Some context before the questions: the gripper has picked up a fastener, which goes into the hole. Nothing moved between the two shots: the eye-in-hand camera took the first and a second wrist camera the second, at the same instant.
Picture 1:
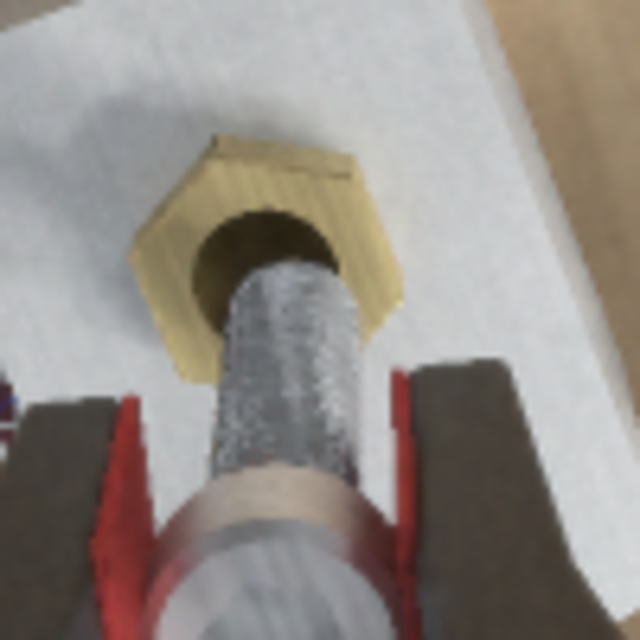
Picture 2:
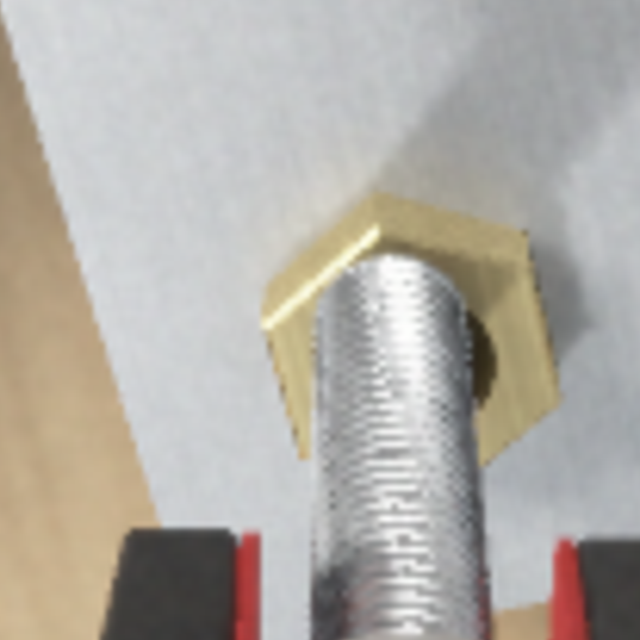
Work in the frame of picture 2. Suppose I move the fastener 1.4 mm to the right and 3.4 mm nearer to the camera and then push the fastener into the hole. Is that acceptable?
No. That move goes the wrong way. Shift the fastener 1.4 mm to the right and 3.4 mm further from the camera. Then guide it straight in.
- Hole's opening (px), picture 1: (266, 280)
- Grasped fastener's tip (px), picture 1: (293, 322)
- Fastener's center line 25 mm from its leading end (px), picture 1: (286, 445)
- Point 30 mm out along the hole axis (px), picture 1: (254, 426)
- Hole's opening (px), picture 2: (413, 367)
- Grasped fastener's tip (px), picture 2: (389, 321)
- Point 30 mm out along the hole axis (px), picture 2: (425, 618)
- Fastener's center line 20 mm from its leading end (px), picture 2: (395, 478)
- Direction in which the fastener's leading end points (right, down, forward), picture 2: [0.00, -0.50, 0.87]
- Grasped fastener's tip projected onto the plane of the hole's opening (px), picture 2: (389, 320)
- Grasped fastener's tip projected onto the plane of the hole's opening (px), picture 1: (293, 321)
